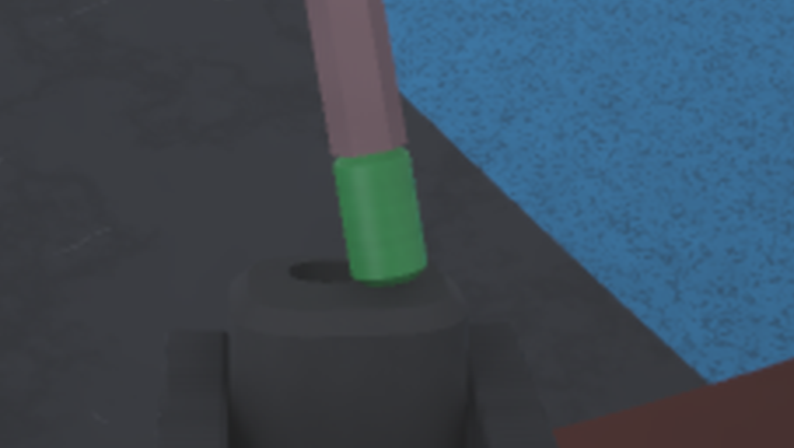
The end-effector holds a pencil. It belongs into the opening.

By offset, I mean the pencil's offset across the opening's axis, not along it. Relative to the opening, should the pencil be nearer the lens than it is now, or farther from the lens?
Farther

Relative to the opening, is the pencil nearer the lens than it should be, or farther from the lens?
Nearer

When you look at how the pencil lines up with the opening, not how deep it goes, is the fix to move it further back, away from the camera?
Yes

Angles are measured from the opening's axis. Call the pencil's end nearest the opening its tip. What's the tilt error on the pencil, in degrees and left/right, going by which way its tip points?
9° right

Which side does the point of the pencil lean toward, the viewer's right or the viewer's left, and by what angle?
The viewer's right, 9°

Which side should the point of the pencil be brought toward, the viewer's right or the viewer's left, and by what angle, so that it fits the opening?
The viewer's left, 9°

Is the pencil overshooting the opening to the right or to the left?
right
